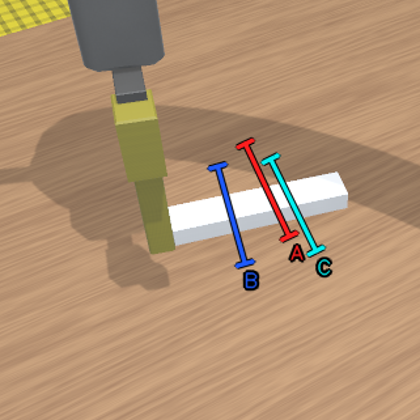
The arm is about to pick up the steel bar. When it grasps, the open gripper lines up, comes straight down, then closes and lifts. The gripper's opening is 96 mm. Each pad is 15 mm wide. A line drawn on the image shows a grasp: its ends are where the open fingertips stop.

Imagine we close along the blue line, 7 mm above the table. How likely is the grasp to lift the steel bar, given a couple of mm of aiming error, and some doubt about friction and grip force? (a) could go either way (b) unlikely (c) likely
c
